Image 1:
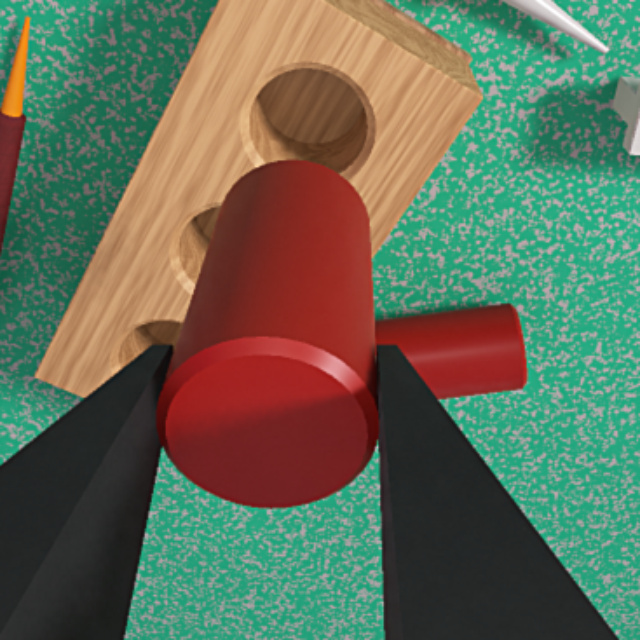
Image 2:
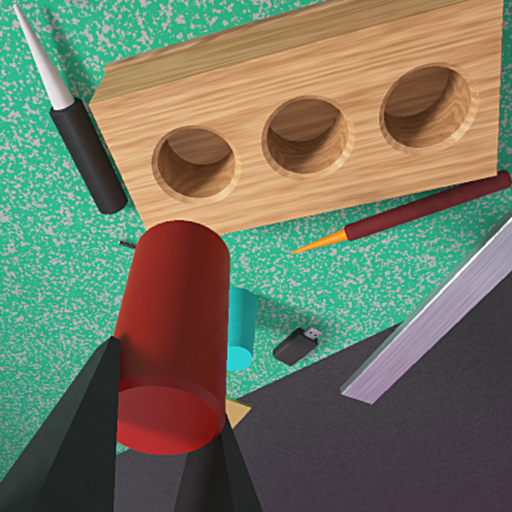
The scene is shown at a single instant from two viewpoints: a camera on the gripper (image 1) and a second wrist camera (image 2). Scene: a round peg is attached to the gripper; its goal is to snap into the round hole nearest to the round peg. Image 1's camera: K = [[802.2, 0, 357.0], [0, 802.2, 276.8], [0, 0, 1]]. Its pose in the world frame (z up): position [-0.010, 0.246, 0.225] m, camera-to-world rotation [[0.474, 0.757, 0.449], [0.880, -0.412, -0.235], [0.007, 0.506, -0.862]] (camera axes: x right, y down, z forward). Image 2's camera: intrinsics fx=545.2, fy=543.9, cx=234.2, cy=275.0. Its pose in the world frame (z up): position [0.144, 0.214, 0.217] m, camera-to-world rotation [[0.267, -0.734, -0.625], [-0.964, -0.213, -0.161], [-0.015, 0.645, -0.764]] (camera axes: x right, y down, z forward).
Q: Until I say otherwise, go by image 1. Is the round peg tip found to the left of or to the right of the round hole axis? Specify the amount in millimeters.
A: 0 mm

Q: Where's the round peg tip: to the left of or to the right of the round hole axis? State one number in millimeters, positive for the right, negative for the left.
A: 0

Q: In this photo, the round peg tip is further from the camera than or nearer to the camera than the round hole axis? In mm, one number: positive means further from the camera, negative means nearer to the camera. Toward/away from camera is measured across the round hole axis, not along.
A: 0

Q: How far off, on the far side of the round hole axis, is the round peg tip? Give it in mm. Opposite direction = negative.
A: 0

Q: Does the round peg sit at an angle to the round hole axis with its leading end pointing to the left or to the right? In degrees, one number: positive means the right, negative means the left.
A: 0
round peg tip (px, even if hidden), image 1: (294, 227)
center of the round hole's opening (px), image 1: (308, 129)
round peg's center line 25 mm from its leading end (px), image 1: (285, 298)
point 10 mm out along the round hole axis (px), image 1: (306, 144)
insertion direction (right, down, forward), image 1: [-0.01, -0.51, 0.86]
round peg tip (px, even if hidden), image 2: (183, 256)
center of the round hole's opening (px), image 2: (196, 167)
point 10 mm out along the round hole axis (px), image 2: (194, 181)
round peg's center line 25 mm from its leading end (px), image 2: (174, 316)
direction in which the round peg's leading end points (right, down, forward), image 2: [0.02, -0.65, 0.76]
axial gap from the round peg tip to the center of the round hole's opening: 53 mm
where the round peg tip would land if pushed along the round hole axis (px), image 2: (195, 167)
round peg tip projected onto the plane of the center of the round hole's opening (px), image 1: (308, 128)

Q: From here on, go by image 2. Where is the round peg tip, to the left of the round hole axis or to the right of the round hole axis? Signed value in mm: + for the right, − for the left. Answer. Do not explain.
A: 0
